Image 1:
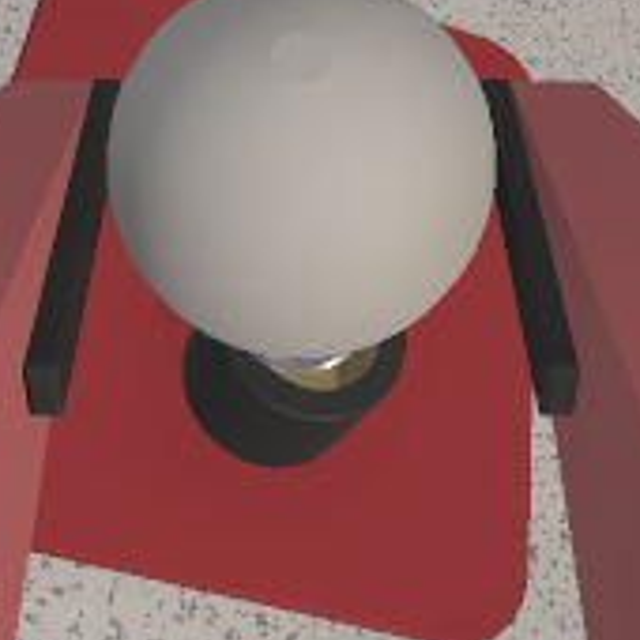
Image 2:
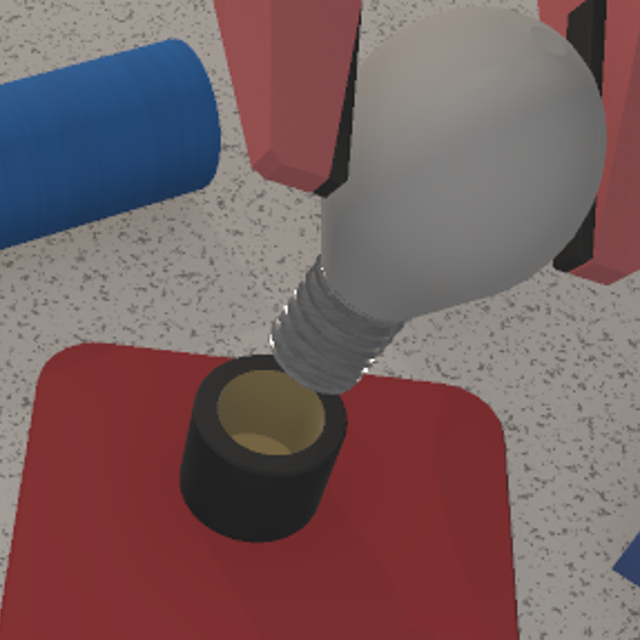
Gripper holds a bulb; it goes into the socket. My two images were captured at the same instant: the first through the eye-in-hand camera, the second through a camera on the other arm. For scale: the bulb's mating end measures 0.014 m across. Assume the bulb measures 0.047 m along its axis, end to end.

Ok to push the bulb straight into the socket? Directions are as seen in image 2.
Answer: No. Tilt the bulb's upper end 16° left and 9° to the near side, pivoting on its bottom. Shift the bulb 3.1 mm left and 3.9 mm to the near side. Then guide it straight in.
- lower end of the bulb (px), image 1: [301, 310]
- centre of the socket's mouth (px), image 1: [315, 322]
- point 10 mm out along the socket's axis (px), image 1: [346, 284]
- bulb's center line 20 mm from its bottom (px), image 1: [301, 224]
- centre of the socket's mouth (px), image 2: [271, 411]
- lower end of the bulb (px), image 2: [312, 356]
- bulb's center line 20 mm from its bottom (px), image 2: [398, 241]
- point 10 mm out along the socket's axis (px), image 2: [285, 361]
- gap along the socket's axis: 8.1 mm
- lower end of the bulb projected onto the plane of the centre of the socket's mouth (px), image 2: [299, 397]
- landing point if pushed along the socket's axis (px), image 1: [277, 340]
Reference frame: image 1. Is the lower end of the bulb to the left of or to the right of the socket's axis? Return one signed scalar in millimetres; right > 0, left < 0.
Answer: -4.2
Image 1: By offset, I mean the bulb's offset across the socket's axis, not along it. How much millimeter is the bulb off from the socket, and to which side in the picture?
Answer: 4.2 mm to the left
